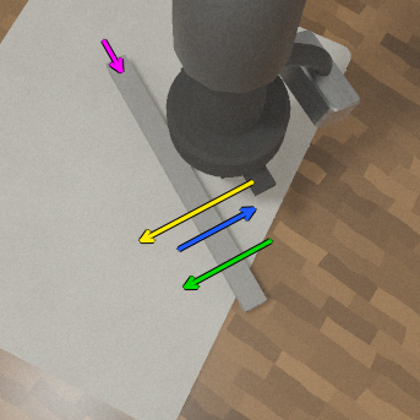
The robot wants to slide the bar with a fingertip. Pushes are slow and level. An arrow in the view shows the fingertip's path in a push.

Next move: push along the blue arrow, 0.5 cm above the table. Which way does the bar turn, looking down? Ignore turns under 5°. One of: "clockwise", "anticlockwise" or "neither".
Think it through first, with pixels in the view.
The push goes from (179, 248) to (253, 209).
In the view, it goes mostly right.
The center of mass is at (182, 178).
The push's line passes below the center of mass.
Pushing right, below the center of mass, turns it counterclockwise.
Answer: anticlockwise
